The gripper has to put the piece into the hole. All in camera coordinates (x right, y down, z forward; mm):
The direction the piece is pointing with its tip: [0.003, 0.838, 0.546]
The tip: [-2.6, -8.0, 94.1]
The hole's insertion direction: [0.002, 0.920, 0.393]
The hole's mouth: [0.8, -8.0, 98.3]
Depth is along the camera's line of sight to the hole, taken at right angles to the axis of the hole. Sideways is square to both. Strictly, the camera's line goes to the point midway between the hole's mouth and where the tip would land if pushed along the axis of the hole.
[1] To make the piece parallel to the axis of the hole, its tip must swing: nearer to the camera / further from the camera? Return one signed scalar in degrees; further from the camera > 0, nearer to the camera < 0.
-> -10.0

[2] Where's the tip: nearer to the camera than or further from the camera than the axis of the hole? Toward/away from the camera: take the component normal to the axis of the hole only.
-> nearer

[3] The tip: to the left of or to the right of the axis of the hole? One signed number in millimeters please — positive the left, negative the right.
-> 3.5

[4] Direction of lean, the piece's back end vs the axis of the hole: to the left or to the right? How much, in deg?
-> left, 0.2°
